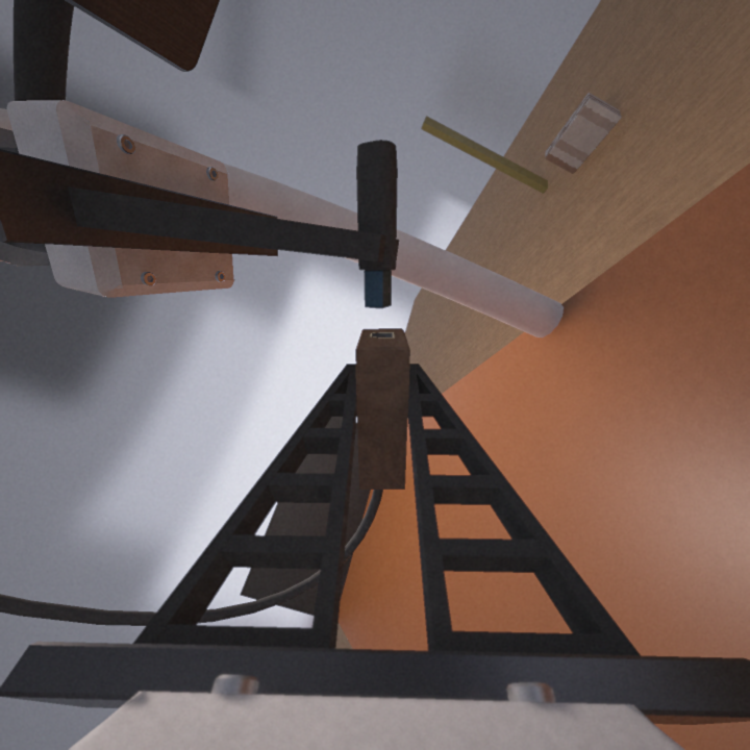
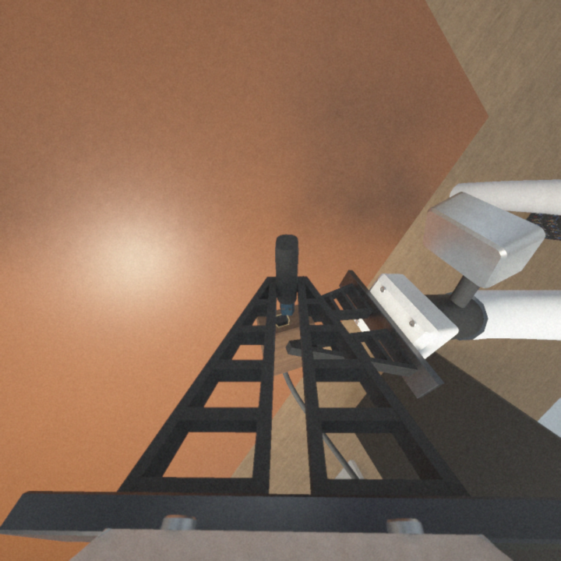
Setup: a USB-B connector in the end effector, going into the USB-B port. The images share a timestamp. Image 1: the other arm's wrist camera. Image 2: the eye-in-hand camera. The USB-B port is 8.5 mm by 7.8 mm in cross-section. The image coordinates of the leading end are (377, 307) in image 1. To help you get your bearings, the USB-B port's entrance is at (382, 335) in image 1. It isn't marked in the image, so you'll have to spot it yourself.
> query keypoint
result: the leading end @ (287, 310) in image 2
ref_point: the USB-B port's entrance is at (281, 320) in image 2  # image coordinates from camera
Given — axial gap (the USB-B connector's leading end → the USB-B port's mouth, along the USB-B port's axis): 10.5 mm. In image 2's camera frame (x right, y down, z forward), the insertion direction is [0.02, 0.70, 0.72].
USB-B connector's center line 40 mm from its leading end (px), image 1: (376, 170)
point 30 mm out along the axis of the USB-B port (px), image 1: (382, 246)
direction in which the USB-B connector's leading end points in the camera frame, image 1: [0.01, 0.93, 0.36]
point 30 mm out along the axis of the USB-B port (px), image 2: (280, 285)
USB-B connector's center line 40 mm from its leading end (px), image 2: (286, 253)
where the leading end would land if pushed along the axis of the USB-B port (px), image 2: (287, 321)
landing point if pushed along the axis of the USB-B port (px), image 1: (377, 337)
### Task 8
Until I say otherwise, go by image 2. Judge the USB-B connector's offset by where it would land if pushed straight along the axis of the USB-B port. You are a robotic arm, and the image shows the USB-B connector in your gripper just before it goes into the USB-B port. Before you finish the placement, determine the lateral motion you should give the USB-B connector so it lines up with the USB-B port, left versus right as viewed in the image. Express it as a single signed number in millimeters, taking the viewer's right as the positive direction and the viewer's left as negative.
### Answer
-3 mm
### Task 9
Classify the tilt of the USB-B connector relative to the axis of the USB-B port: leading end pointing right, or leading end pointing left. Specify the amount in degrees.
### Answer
0 degrees
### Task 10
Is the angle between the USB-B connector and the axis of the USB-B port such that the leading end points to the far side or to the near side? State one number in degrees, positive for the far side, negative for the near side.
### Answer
0
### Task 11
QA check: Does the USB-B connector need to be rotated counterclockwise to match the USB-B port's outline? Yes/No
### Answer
Yes
